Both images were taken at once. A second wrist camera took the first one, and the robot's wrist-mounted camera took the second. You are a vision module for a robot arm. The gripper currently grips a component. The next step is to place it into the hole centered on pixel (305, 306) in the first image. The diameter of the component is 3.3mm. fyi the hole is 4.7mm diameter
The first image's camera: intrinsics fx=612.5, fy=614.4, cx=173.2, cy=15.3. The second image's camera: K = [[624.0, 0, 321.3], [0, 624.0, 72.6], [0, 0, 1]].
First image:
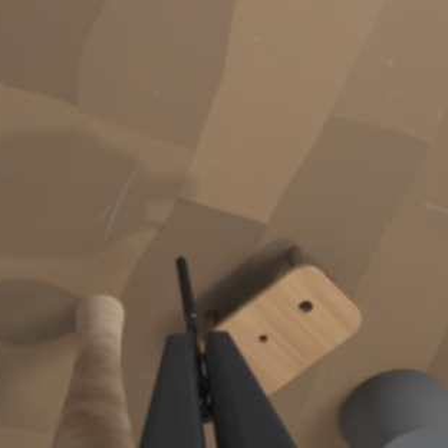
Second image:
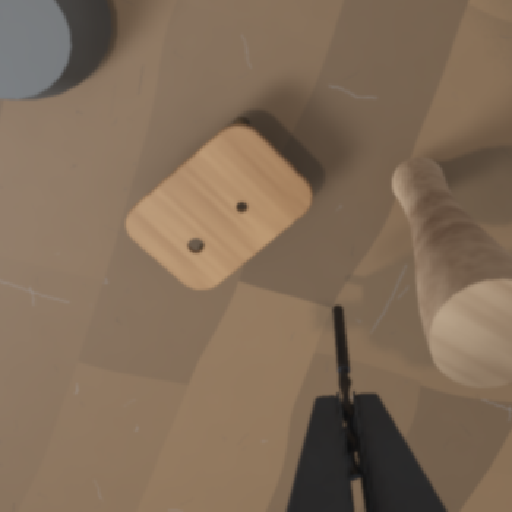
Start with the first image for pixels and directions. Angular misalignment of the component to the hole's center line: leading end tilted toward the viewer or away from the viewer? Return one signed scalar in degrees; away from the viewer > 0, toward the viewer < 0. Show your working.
If it were straight, the component would be seen about 39° from end-on
It's seen about 37° from end-on
Its tail end leans 39 - 37 = 2° toward the viewer, so its leading end points away from the viewer
Answer: +2
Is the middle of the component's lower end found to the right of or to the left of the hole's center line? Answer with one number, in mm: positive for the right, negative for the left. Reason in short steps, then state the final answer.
Leading end at (180, 260), hole at (305, 306)
Gap along the axis ≈ 2.3 mm
Pushed straight in, it lands at (180, 255)
Its miss has a component of 108.4 px to the left
Scale that way ≈ 3.27 px/mm
Offset = 108.4 / 3.27 = 33.1 mm
Answer: -33.1
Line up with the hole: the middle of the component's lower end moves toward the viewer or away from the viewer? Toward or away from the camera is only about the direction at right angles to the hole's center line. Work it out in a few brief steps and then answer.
The first image: leading end at (180, 260), hole at (305, 306)
The second image: leading end at (337, 309), hole at (196, 245)
Let g be the gap along the axis, d the offset away from the first image's camera, and s the offset to the right in the first image
s ≈ -33.1 mm
In the first image it looks -22.3 mm out along the axis: 0.7 g + 0.71 d + 0.08 s = -22.3
In the second image it looks 10.4 mm out along the axis: 0.54 g - 0.74 d + 0.4 s = 10.4
Solving: g = 2.5 mm, d = -30.1 mm
Answer: away
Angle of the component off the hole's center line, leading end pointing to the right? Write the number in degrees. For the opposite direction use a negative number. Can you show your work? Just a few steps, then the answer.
Leading end at (180, 260)
50 mm back along its center line: (206, 409)
If it were straight, that would be at (199, 414)
The difference has a component of 8.0 px to the right
At about 4.61 px/mm, that's 8.0 / 4.61 = 1.7 mm
Its tail end leans asin(1.7 / 50) = 2° that way, so its leading end points to the left
Answer: -2
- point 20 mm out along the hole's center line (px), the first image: (325, 359)
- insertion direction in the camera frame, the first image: [-0.07, -0.28, 0.96]
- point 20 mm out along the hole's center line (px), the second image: (186, 290)
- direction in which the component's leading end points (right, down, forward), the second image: [-0.04, -0.31, 0.95]
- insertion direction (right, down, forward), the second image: [-0.07, -0.28, 0.96]
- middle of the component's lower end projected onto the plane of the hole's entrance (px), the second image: (337, 303)
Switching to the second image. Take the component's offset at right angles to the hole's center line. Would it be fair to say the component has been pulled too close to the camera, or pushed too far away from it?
pushed
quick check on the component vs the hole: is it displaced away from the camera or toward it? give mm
away from the camera, 19.5 mm
